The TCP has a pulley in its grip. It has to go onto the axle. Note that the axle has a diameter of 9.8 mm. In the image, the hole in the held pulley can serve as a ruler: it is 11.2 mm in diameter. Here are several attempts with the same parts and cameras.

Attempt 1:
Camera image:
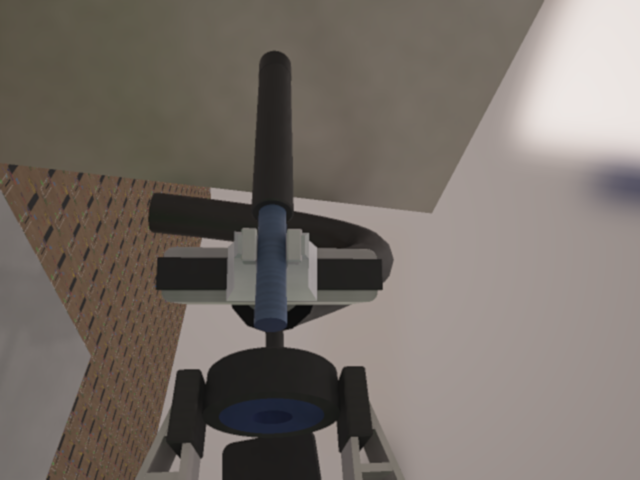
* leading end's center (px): [273, 374]
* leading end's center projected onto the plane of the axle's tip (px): [273, 331]
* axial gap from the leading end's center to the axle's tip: 14 mm

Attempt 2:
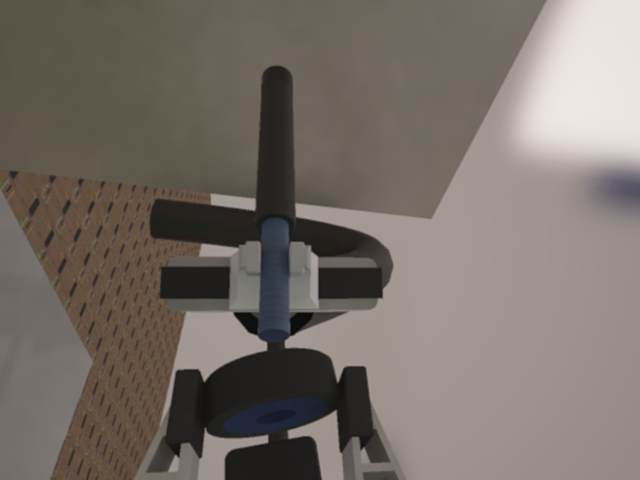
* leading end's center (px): [269, 374]
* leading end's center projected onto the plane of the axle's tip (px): [270, 334]
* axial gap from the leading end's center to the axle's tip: 13 mm

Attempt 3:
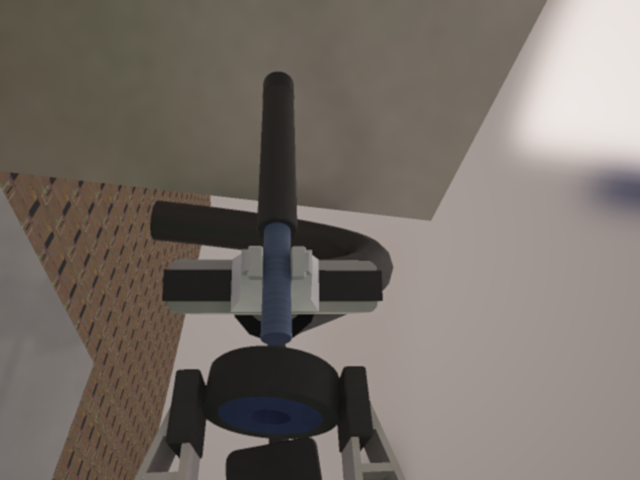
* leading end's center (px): [275, 374]
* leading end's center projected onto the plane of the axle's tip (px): [275, 333]
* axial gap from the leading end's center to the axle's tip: 13 mm

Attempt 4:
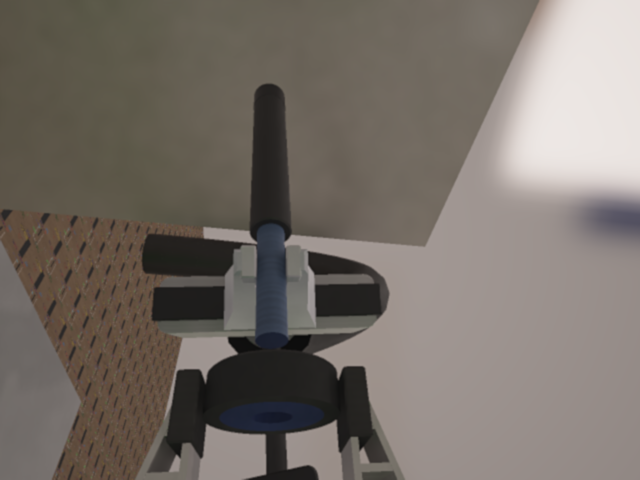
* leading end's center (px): [273, 374]
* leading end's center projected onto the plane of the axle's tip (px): [272, 347]
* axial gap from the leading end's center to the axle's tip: 9 mm
